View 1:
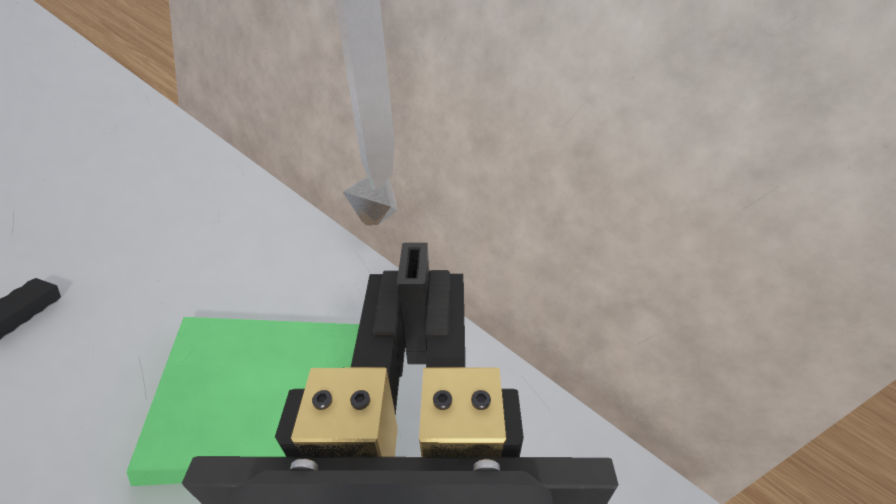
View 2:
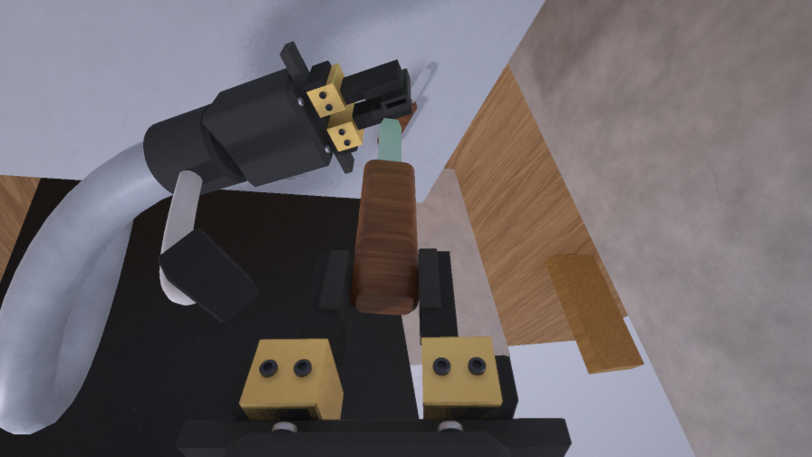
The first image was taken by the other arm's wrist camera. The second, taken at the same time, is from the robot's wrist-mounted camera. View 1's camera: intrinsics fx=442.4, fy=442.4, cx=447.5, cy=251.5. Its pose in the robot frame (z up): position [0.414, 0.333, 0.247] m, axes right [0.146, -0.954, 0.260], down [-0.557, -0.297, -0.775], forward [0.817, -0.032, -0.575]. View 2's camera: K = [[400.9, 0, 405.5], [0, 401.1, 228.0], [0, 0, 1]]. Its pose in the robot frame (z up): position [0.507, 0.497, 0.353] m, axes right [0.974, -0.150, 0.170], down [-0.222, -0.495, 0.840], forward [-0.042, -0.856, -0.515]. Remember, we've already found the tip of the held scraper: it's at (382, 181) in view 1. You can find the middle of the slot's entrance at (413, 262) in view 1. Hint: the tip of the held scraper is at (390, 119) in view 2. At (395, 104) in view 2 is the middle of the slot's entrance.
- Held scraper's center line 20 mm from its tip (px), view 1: (371, 95)
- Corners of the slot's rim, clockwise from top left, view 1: (410, 248), (418, 248), (416, 277), (406, 277)
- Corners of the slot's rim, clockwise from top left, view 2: (385, 105), (404, 98), (406, 102), (387, 109)
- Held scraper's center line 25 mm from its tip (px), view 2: (389, 146)
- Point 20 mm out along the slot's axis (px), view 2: (395, 122)
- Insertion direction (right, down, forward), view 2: [-0.01, -0.70, 0.71]
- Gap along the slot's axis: 25.6 mm
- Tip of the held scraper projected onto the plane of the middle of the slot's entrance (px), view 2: (391, 96)
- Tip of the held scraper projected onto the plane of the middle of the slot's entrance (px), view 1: (393, 264)
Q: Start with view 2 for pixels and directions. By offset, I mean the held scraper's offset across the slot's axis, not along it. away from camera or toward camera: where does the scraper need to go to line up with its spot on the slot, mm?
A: away from camera, 4.6 mm
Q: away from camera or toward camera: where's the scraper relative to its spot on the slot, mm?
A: toward camera, 4.6 mm
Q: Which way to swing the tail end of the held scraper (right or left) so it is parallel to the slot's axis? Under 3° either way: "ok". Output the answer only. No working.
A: ok
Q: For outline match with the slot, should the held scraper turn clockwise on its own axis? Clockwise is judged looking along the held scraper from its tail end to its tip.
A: No
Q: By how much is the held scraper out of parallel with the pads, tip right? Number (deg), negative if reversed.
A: -1
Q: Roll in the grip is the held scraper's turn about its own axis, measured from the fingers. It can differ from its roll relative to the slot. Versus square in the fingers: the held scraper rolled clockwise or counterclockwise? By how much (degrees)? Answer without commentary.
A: 10° clockwise
